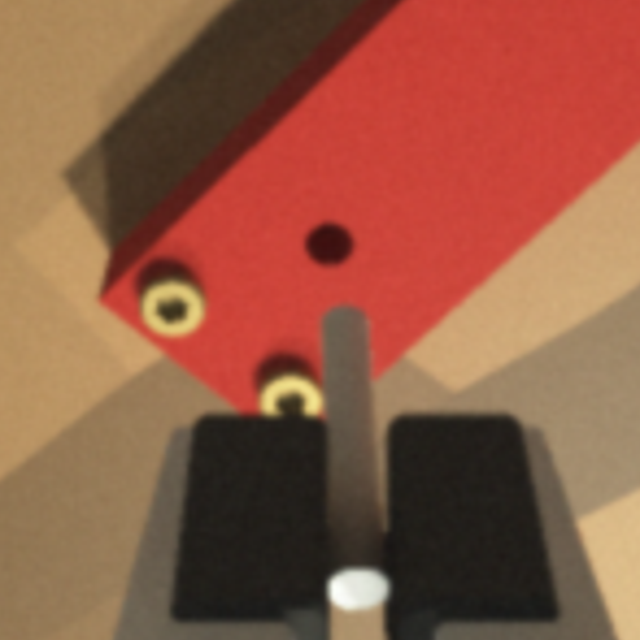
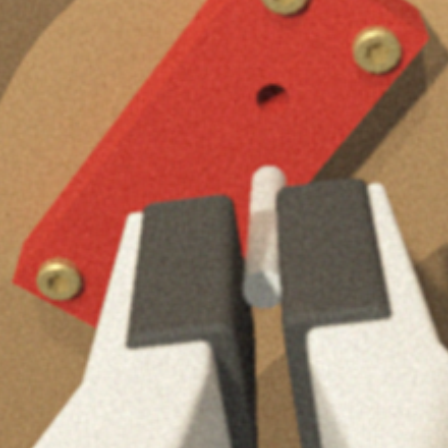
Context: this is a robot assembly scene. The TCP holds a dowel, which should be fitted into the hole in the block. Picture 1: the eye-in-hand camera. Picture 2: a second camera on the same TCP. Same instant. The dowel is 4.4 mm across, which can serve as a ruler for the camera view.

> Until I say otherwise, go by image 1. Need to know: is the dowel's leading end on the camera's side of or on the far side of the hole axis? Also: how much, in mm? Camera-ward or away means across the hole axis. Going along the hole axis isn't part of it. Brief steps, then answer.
Image 1: tip at (344, 323), hole at (329, 244)
Image 2: tip at (269, 182), hole at (272, 98)
Let g be the gap along the axis, d the offset away from image 1's camera, and s the offset to the right in image 1
s ≈ 1.2 mm
In image 1 it looks 7.0 mm out along the axis: 0.48 g + 0.88 d - 0.01 s = 7.0
In image 2 it looks 10.9 mm out along the axis: 0.5 g - 0.86 d + 0.09 s = 10.9
Solving: g = 18.2 mm, d = -2.0 mm
=> camera's side, 2.0 mm
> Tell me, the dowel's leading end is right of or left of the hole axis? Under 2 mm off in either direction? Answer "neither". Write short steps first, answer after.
Tip at (344, 323), hole at (329, 244)
Gap along the axis ≈ 18.3 mm
Pushed straight in, it lands at (341, 227)
Its miss has a component of 12.4 px right
Scale that way ≈ 9.98 px/mm
Offset = 12.4 / 9.98 = 1.2 mm
=> neither
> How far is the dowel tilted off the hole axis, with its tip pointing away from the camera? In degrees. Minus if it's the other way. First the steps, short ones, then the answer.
Tip at (344, 323)
20 mm back along its center line: (353, 497)
If it were straight, that would be at (348, 457)
The difference has a component of 42.5 px away from the camera
At about 10.6 px/mm, that's 42.5 / 10.6 = 4.0 mm
Its rear end leans asin(4.0 / 20) = 12° that way, so its tip points towards the camera
=> -12
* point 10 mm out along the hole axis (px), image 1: (330, 295)
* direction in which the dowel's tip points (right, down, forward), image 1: [-0.03, -0.53, 0.85]
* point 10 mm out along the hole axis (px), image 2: (274, 135)
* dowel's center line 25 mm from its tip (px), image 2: (264, 272)
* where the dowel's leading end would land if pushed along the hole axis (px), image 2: (266, 111)
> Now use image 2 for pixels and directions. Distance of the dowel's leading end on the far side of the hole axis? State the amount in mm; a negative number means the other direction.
2.0
